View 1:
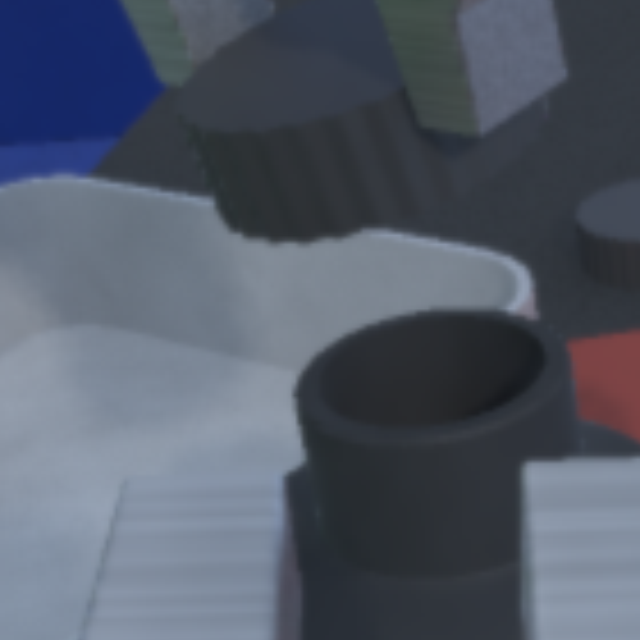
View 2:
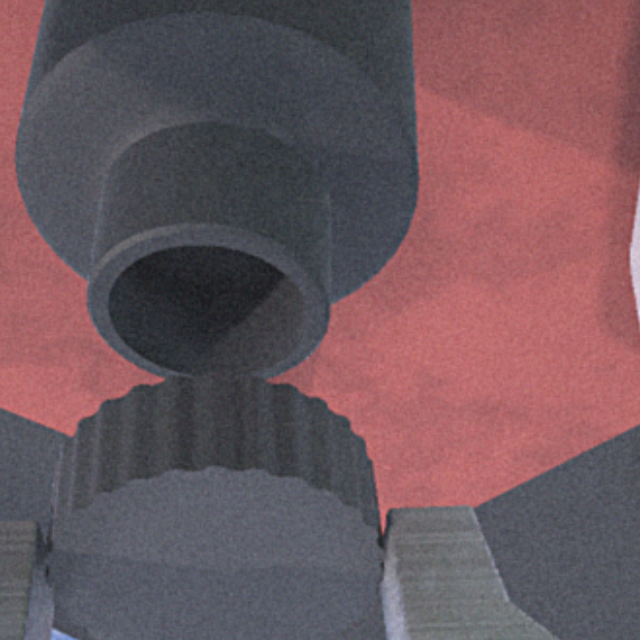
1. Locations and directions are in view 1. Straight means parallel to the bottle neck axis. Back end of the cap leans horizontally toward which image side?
Left

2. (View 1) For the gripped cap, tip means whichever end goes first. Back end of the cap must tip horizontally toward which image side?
Right

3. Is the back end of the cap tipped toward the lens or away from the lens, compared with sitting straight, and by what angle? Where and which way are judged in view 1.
Toward the lens, 2°

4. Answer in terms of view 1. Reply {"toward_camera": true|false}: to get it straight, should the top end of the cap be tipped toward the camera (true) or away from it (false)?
{"toward_camera": false}

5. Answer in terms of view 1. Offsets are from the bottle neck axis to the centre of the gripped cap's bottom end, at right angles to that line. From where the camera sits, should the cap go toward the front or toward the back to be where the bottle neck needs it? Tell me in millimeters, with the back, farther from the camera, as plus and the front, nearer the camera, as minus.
-2 mm

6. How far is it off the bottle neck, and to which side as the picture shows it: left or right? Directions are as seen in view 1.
2 mm to the left
